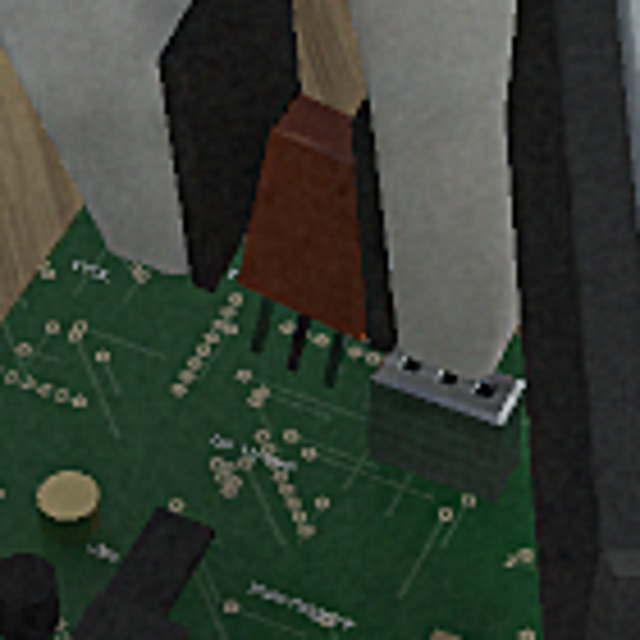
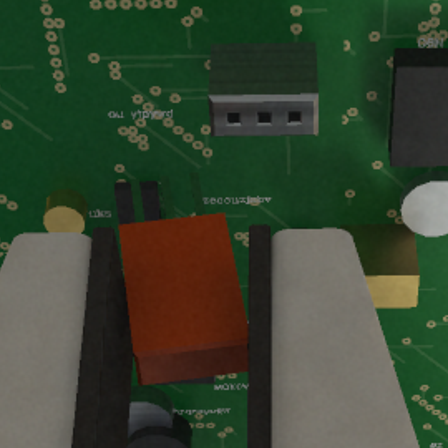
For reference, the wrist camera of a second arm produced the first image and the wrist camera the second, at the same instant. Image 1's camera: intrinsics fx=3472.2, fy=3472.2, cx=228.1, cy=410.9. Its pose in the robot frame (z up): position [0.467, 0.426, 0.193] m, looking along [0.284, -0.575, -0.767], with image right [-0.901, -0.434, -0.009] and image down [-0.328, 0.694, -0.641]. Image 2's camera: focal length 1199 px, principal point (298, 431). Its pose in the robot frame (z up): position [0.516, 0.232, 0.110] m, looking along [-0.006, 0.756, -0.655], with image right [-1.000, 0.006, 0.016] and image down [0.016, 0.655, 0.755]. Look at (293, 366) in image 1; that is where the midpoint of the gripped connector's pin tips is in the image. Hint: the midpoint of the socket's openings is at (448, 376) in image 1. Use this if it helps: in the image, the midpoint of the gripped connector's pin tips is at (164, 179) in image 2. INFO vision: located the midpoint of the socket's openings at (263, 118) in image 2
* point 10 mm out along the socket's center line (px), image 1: (455, 271)
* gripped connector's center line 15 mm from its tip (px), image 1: (330, 218)
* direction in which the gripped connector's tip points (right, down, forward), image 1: [-0.13, 0.58, 0.80]
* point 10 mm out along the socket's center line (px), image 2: (263, 192)
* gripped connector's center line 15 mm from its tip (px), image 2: (183, 296)
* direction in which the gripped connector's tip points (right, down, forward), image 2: [-0.17, -0.74, 0.65]
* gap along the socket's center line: 2 mm
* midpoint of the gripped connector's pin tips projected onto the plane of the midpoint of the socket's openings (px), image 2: (165, 167)
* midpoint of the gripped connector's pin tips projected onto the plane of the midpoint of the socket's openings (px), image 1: (293, 383)
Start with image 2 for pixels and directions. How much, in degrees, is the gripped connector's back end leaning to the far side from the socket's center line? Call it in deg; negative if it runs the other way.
-1
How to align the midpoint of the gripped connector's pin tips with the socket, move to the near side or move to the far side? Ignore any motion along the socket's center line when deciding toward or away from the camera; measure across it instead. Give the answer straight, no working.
near side
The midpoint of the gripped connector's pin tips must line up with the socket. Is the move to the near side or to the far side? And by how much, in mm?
6 mm to the near side
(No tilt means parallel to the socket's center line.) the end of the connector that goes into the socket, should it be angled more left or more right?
right
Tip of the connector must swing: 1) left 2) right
2
